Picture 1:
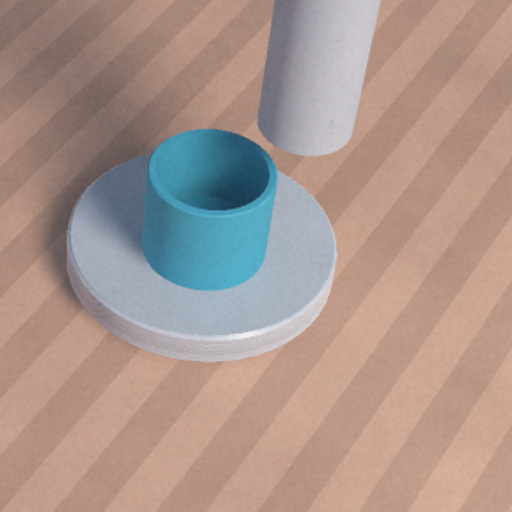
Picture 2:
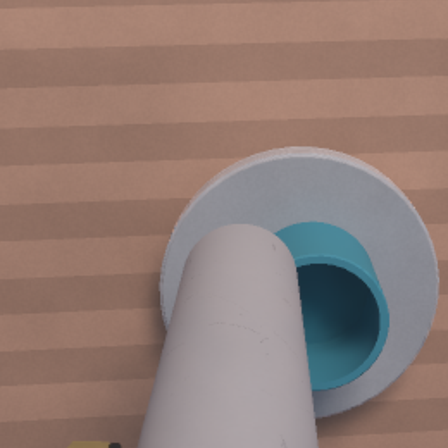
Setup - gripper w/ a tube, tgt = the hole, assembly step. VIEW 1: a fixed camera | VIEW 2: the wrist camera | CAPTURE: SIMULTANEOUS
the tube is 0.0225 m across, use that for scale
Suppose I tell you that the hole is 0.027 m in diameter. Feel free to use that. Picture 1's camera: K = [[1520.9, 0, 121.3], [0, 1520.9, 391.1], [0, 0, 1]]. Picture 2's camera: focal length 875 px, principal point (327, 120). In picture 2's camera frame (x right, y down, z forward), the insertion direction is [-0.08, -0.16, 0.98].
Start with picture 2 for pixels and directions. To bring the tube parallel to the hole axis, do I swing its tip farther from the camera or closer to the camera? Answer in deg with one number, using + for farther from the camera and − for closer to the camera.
0
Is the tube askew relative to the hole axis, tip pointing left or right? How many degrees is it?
0 degrees
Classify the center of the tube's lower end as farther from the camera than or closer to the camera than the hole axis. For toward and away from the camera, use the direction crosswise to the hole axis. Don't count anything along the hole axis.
Closer
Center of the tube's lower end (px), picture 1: (305, 123)
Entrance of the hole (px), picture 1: (212, 170)
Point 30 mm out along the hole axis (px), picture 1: (225, 69)
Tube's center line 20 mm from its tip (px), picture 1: (317, 54)
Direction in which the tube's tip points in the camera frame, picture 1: [-0.05, 0.64, 0.77]
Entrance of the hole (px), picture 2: (317, 324)
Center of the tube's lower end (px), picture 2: (240, 278)
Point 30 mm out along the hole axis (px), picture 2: (328, 389)
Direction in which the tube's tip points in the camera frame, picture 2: [-0.08, -0.16, 0.98]
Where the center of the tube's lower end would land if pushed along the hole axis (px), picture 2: (241, 261)
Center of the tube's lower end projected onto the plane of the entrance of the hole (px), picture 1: (298, 158)
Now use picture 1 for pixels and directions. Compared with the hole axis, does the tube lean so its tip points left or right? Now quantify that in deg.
0 degrees
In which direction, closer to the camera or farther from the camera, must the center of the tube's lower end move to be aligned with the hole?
Closer
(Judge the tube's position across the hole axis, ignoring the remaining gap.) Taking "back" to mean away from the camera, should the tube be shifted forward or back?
forward
